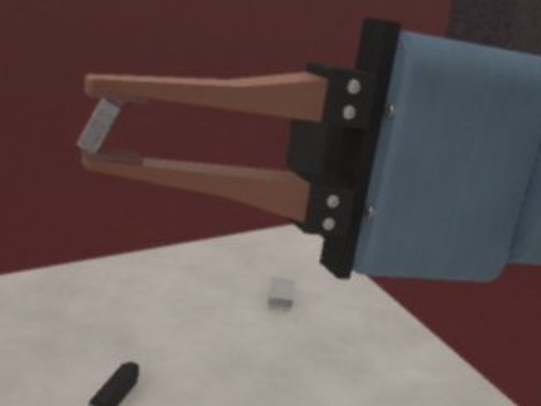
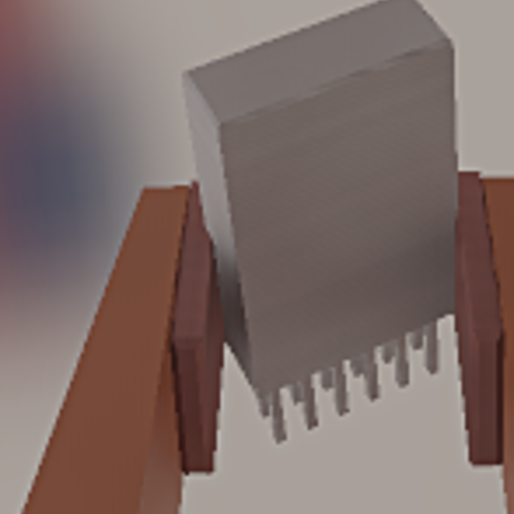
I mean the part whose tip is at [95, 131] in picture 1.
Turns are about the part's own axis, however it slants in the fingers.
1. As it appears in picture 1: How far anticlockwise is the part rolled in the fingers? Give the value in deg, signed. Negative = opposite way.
-25

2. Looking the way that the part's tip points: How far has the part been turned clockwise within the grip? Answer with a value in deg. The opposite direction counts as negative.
-25

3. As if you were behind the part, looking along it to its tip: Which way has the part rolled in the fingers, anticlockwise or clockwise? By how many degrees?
anticlockwise, 25°

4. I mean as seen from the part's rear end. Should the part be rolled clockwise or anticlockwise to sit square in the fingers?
clockwise
